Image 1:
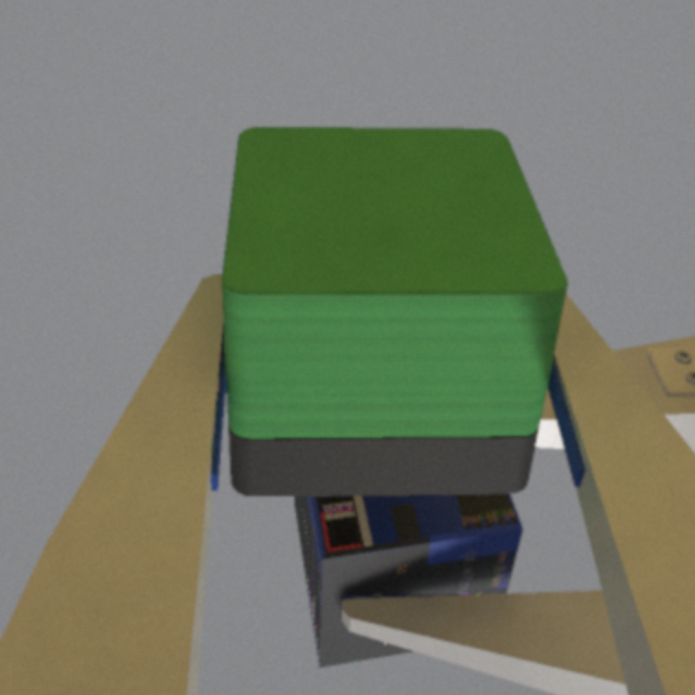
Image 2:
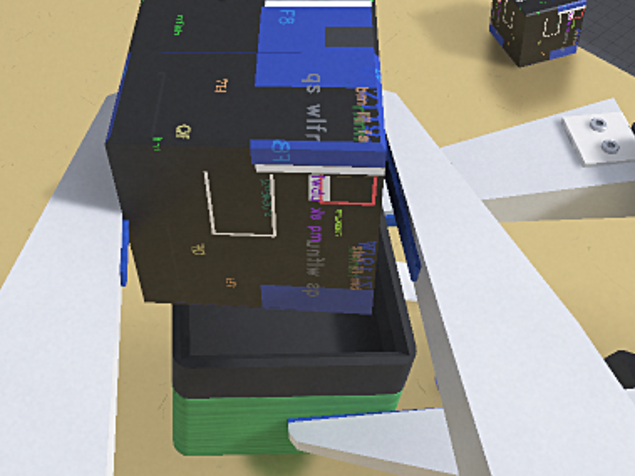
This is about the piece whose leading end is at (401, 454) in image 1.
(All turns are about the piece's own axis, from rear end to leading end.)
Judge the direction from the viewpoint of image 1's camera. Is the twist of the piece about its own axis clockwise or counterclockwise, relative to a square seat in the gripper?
Counterclockwise
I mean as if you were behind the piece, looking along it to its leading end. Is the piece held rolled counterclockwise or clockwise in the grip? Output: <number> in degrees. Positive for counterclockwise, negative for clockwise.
-8
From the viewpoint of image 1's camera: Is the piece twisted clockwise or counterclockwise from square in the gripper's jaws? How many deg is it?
Counterclockwise, 8 degrees
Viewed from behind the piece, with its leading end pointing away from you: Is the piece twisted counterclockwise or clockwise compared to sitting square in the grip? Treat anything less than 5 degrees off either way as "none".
Clockwise
